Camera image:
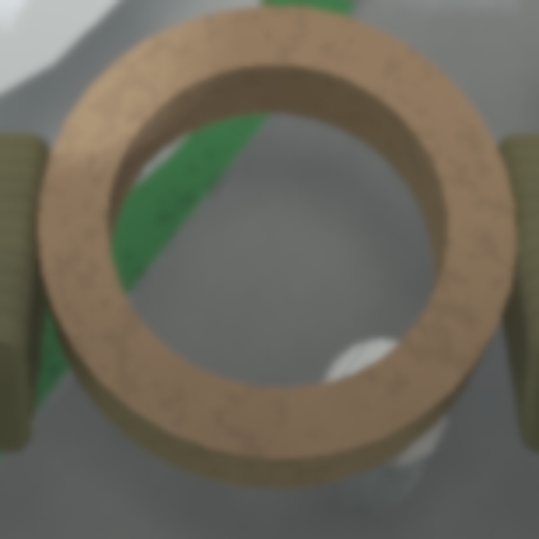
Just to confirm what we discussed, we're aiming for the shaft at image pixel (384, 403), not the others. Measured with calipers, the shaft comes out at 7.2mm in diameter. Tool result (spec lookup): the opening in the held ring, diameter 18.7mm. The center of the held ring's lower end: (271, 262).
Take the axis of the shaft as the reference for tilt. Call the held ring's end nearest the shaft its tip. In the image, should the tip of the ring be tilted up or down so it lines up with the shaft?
up
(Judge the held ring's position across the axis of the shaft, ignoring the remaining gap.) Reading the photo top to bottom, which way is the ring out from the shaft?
Toward the top
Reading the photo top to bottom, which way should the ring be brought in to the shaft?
Toward the bottom
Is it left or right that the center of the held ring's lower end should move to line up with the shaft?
right
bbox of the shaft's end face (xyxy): [321, 340, 447, 467]
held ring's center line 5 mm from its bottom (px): (276, 232)
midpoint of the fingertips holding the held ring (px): (272, 188)
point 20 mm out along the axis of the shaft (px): (411, 327)
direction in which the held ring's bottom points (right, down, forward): [-0.03, 0.47, 0.88]
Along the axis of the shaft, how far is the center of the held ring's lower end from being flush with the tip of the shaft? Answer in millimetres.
Can't tell exactly from nearly end-on: probably 0 to 10 mm. A side view would settle it.
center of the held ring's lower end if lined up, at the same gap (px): (386, 398)
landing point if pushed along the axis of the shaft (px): (271, 268)
